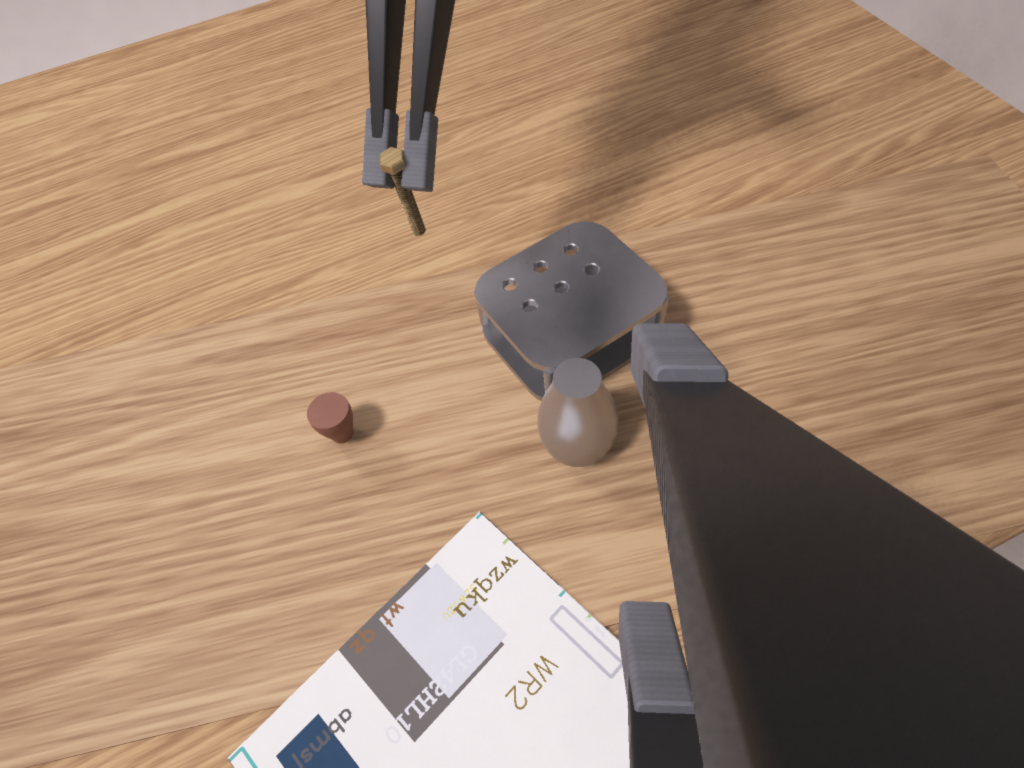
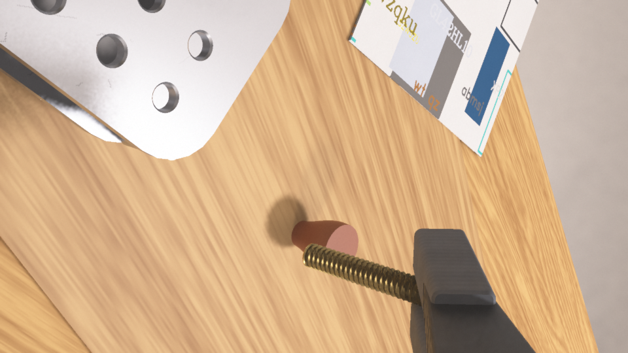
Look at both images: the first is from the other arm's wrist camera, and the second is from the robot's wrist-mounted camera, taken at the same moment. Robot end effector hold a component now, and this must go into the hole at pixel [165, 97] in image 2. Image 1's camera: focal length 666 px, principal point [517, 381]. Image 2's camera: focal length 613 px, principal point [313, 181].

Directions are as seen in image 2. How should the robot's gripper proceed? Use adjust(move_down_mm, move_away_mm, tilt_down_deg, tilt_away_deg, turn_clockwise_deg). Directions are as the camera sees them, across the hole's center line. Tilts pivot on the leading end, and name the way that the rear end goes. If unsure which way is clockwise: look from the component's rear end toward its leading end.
adjust(-26.5, -24.3, 2, -6, 0)
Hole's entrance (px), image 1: [510, 284]
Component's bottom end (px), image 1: [419, 231]
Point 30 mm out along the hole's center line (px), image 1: [503, 240]
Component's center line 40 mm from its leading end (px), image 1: [394, 164]
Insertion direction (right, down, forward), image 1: [0.08, 0.54, 0.84]
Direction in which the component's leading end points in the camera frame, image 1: [0.11, 0.44, 0.89]
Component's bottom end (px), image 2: [309, 254]
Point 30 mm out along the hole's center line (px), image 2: [239, 112]
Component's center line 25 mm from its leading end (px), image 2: [400, 284]
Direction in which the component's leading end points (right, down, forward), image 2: [-0.78, -0.19, 0.59]
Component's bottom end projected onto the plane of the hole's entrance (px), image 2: [207, 213]
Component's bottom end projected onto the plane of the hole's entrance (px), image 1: [436, 292]
